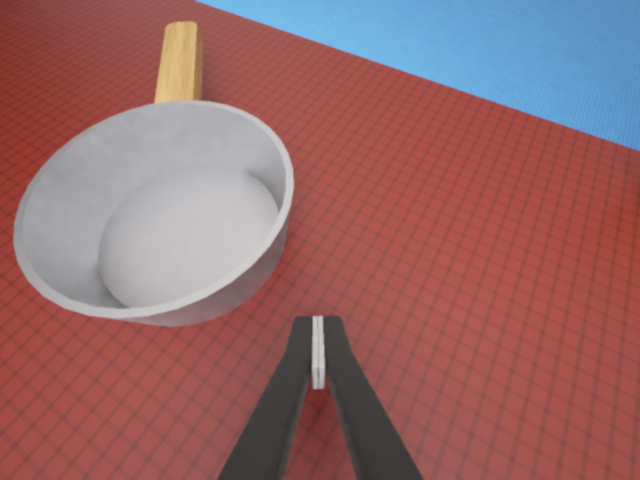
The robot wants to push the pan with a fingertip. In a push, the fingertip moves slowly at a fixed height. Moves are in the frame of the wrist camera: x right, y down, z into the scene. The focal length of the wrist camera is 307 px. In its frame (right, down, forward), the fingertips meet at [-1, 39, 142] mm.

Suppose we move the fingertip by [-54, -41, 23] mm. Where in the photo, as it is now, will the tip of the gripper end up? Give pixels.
[217, 236]

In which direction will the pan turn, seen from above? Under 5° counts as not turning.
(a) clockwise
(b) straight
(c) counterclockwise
b
